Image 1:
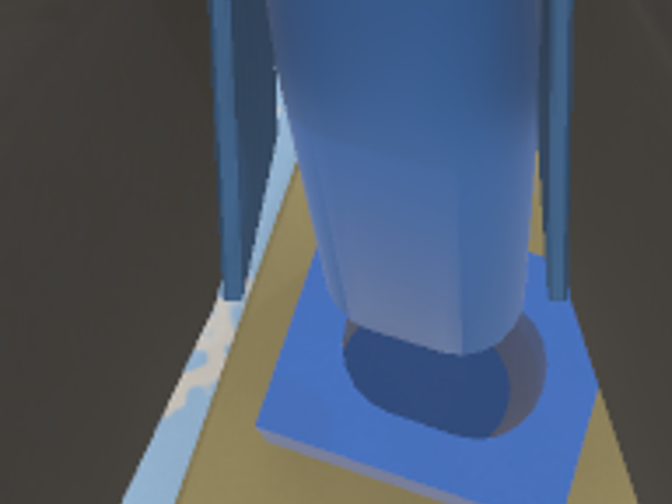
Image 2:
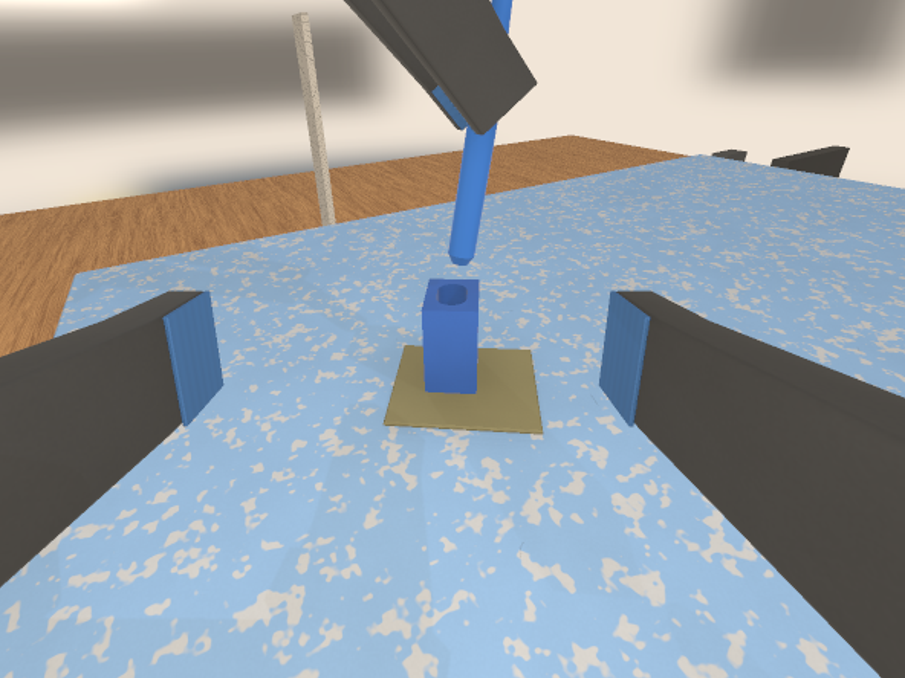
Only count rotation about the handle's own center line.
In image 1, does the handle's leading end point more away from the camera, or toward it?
Away

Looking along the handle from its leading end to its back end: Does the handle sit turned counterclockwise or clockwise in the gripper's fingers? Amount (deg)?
Counterclockwise, 17°

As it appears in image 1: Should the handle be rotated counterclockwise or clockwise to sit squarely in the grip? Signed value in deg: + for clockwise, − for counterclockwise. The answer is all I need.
-17
